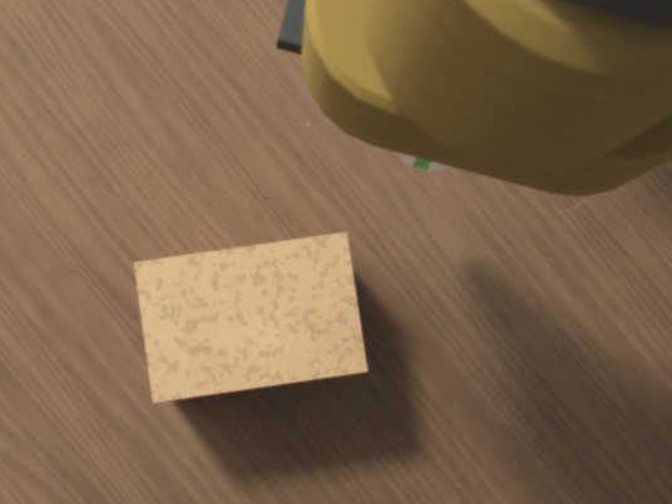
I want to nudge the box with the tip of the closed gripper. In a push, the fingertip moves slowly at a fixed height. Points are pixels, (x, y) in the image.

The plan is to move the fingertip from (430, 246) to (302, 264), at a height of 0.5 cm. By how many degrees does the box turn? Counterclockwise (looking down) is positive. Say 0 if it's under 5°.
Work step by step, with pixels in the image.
In the image, it goes mostly left.
The center of mass is at (252, 320).
The push's line passes above the center of mass.
Pushing left, above the center of mass, turns it counterclockwise.
Answer: 25
